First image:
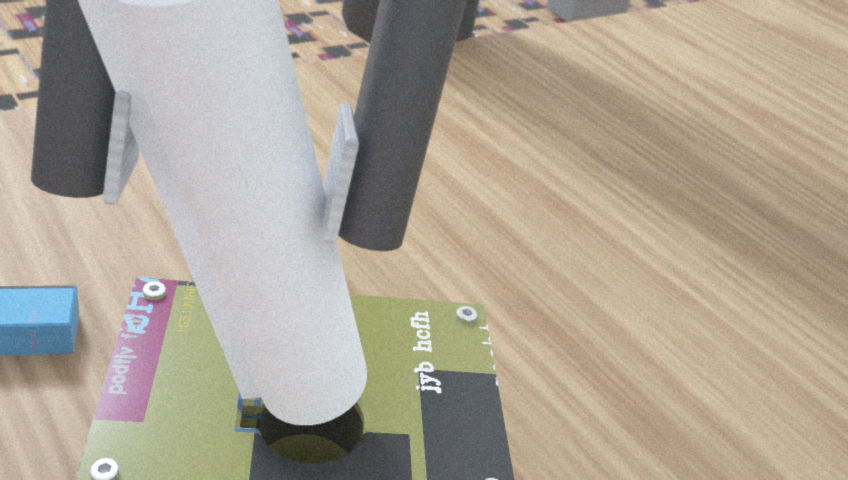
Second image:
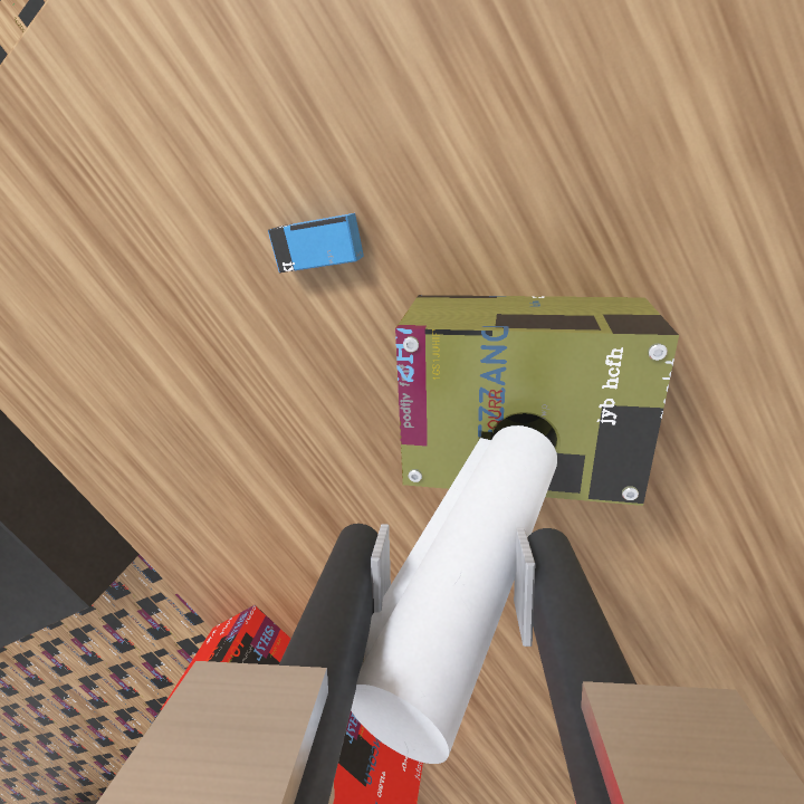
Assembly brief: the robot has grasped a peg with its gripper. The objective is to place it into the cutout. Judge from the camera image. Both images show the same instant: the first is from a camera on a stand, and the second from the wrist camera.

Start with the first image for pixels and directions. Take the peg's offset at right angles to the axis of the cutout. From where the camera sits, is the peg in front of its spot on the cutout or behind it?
behind

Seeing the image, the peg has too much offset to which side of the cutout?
The left

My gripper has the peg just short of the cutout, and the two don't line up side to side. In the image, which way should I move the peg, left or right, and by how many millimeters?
Right, 0.7 mm

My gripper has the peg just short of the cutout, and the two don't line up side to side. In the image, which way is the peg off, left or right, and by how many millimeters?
Left, 0.7 mm

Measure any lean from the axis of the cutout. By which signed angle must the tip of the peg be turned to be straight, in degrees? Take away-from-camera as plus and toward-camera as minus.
-7°

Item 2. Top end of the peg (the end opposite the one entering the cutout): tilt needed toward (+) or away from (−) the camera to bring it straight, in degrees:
-7°

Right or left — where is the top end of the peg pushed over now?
It is pushed over to the left.

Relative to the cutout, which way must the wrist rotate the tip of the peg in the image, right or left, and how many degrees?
Left, 15 degrees

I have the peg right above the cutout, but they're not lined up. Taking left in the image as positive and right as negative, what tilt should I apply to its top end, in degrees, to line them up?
-15°
